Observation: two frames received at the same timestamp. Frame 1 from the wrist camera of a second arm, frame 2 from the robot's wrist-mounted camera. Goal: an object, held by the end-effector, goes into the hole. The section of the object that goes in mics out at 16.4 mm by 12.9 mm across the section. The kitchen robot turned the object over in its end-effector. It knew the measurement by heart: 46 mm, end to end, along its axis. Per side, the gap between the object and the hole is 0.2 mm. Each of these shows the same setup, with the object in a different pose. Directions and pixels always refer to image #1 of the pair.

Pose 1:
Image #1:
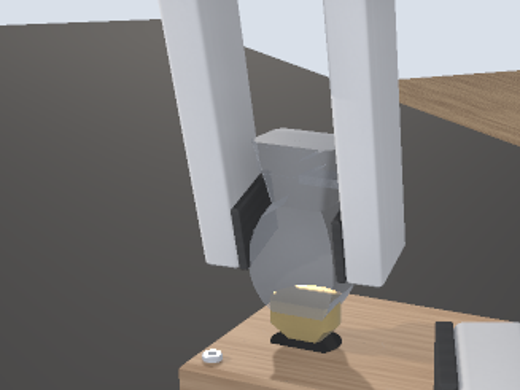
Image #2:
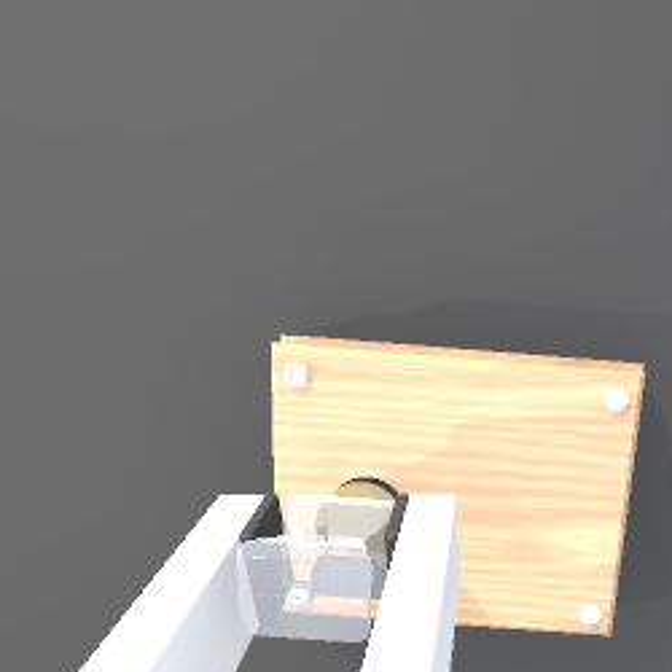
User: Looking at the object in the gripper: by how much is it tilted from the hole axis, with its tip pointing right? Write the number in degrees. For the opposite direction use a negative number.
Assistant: 0

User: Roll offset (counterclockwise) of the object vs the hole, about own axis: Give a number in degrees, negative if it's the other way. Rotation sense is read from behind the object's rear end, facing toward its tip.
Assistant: 0
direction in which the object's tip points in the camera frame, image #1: [-0.03, 0.89, 0.46]

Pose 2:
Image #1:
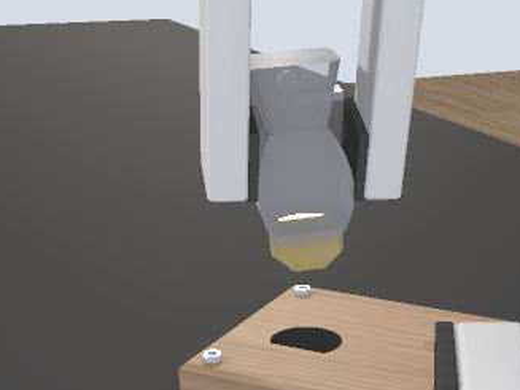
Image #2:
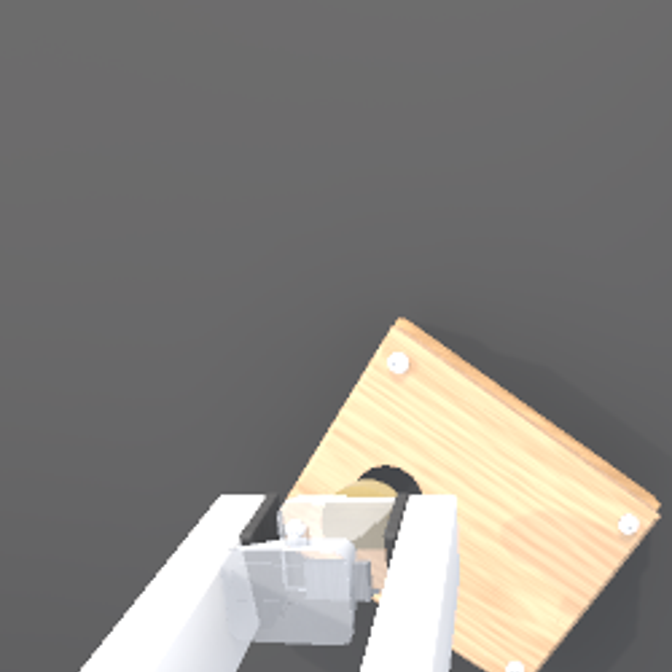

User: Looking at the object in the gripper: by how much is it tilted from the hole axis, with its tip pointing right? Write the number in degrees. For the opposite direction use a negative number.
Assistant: 5

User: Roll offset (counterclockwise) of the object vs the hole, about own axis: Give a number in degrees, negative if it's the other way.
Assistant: 35
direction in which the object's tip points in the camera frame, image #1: [0.04, 0.87, 0.50]

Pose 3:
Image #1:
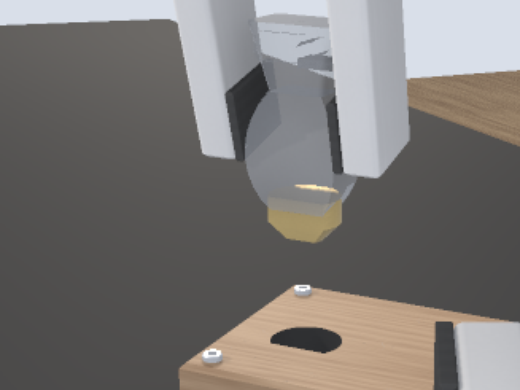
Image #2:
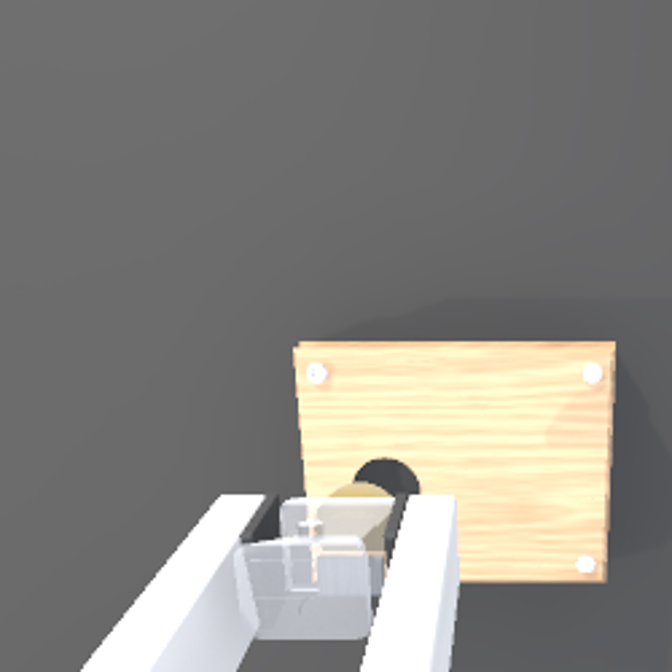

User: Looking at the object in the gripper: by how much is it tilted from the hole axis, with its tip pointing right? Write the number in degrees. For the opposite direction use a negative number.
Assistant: 0

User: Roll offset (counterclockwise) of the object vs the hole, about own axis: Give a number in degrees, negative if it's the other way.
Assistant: 0
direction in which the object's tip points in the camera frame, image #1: [-0.03, 0.89, 0.46]

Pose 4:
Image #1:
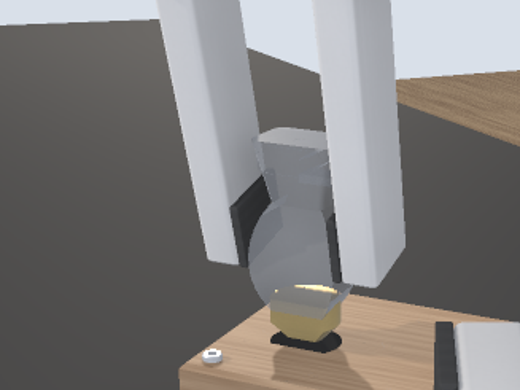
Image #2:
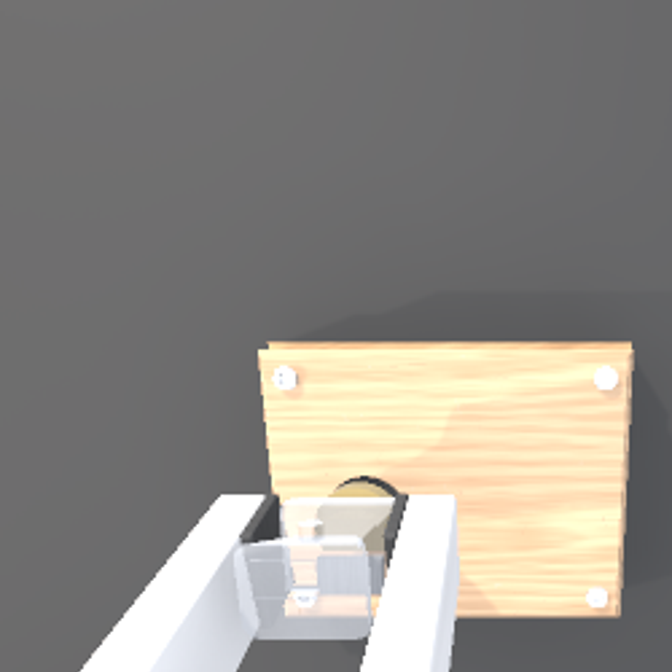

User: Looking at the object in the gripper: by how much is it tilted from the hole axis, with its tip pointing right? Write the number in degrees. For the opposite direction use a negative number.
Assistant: 0

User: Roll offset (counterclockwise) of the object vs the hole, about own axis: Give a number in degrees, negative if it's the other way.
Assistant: 0
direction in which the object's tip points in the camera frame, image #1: [-0.03, 0.89, 0.46]

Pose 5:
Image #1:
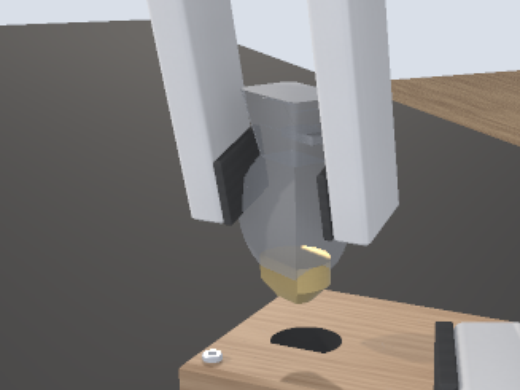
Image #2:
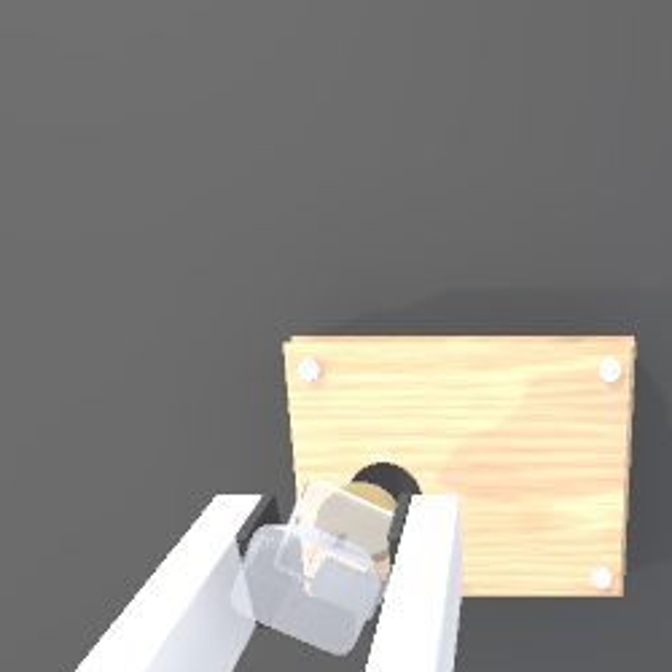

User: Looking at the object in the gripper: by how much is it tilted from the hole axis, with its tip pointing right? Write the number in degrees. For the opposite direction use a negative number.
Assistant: 0

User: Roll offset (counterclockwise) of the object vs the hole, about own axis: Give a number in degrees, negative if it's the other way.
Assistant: -26
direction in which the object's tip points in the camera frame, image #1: [-0.03, 0.89, 0.46]

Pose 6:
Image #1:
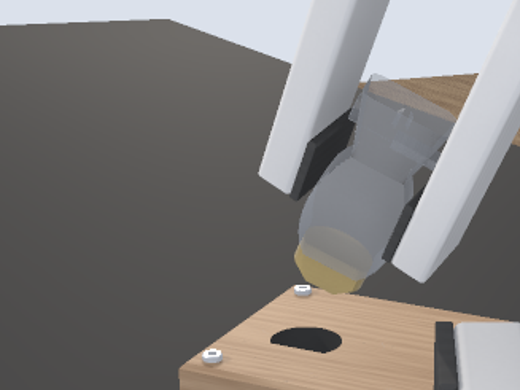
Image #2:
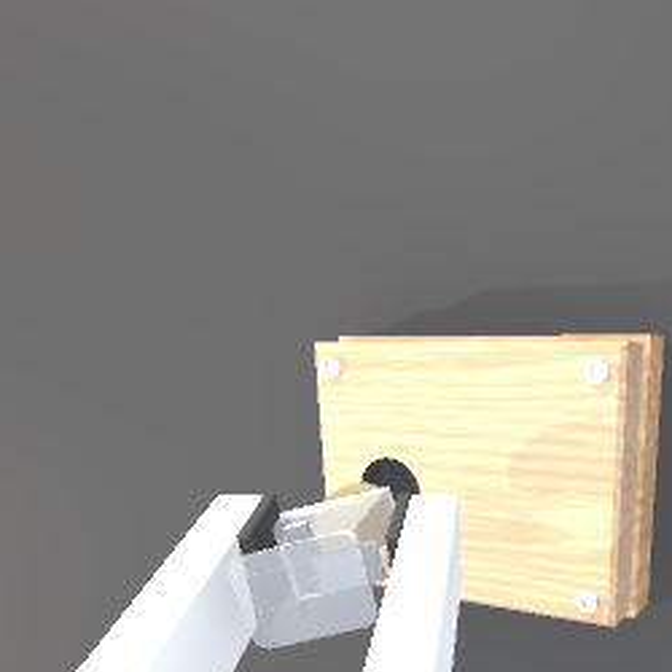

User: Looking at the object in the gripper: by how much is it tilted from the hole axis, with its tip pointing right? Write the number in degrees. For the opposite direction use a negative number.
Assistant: -23

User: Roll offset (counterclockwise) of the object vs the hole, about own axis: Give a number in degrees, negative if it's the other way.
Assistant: 14
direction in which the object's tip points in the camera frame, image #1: [-0.43, 0.71, 0.55]
